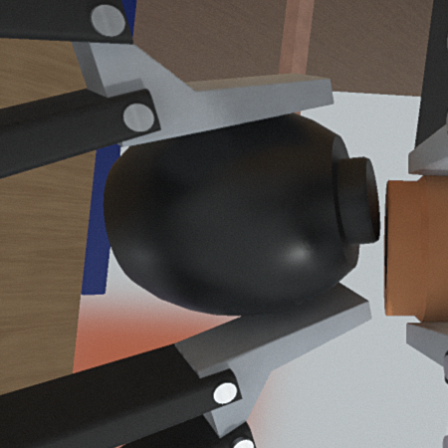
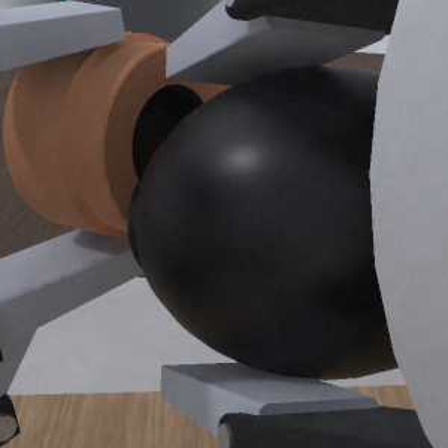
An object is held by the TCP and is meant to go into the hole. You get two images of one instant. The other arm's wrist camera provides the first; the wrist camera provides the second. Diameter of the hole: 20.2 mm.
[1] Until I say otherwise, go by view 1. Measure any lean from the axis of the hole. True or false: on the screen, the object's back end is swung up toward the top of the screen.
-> False
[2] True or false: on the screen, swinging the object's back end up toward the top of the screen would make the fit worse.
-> False
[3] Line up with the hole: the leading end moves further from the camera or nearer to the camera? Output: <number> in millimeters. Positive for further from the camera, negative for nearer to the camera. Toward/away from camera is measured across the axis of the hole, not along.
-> 8.2
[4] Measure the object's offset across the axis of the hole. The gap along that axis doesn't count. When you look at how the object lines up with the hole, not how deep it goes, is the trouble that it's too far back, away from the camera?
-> No
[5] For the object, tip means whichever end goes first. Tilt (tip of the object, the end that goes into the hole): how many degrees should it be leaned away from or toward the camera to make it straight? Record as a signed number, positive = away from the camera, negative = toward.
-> 8.8°
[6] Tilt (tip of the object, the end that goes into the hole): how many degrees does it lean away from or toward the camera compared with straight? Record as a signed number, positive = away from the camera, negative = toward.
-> -8.8°
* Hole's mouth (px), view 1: x=386, y=248
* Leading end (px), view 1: x=373, y=199
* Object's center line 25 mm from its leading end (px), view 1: x=264, y=210
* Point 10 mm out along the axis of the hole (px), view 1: x=344, y=247
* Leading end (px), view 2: x=162, y=223
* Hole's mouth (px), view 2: x=173, y=143
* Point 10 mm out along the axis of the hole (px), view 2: x=218, y=150
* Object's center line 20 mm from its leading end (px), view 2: x=265, y=223
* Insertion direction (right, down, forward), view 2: [-0.82, -0.18, 0.55]
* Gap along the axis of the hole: 3.2 mm
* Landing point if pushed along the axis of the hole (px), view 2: x=148, y=220
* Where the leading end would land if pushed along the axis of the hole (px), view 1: x=388, y=200
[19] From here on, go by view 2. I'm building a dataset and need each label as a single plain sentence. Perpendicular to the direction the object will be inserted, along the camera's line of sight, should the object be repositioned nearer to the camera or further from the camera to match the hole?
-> It should be repositioned further from the camera.
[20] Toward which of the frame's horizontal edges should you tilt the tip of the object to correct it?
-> Toward the top edge
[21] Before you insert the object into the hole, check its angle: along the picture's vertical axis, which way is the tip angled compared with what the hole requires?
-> Down
